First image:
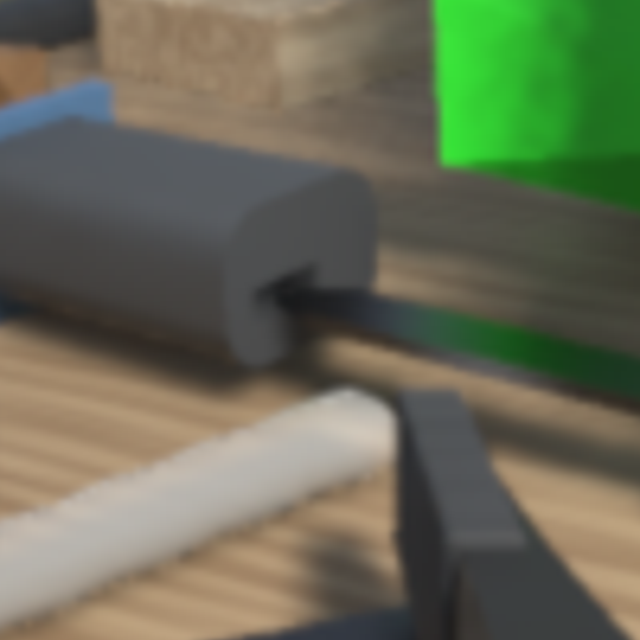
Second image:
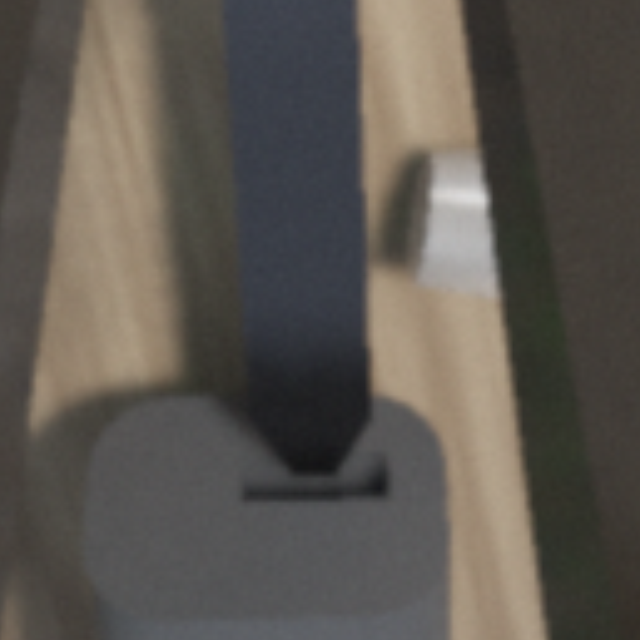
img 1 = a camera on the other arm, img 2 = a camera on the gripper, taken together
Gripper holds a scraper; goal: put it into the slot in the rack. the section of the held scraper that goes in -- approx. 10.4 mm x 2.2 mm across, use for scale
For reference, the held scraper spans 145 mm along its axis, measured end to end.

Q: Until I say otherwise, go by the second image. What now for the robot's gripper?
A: It's lined up and straight, so slide it straight in.

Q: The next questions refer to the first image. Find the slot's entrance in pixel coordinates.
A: (285, 292)

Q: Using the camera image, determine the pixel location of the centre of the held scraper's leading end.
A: (286, 296)

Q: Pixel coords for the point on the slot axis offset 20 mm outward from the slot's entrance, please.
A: (413, 325)

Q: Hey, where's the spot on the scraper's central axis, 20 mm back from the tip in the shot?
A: (414, 329)

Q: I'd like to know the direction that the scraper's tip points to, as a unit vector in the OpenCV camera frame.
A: [-0.74, -0.16, 0.66]

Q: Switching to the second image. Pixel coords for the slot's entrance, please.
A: (314, 476)

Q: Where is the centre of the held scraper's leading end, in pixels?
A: (314, 469)

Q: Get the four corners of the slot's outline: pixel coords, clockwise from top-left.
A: (240, 454), (387, 451), (389, 498), (239, 502)

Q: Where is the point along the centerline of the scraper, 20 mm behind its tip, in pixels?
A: (306, 309)

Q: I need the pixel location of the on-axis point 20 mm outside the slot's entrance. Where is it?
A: (307, 315)

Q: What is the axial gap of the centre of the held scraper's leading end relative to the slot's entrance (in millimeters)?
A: 0.2

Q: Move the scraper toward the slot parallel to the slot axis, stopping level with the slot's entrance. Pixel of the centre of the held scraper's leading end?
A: (314, 471)

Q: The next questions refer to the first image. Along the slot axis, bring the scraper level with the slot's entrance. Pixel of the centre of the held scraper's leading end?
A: (285, 296)
